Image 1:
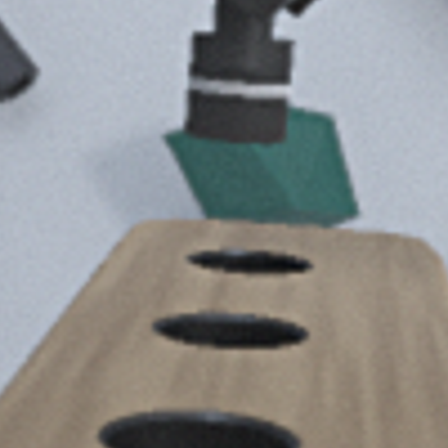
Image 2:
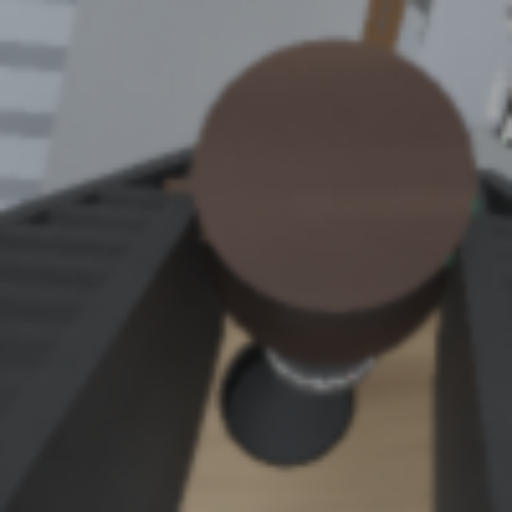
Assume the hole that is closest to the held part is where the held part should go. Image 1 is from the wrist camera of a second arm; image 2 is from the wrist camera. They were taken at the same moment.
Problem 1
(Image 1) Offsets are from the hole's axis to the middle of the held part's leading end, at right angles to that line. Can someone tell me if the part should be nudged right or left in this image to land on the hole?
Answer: It should be nudged right.

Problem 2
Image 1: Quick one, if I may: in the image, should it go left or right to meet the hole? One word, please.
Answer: right

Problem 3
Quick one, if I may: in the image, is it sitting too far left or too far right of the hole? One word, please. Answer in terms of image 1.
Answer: left

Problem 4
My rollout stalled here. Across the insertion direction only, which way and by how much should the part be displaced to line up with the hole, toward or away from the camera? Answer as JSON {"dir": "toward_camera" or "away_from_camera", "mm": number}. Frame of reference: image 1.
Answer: {"dir": "toward_camera", "mm": 4}

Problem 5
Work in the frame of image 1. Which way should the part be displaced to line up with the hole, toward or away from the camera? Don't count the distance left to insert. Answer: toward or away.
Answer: toward

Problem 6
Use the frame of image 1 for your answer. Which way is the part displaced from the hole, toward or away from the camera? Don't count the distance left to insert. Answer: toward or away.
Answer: away
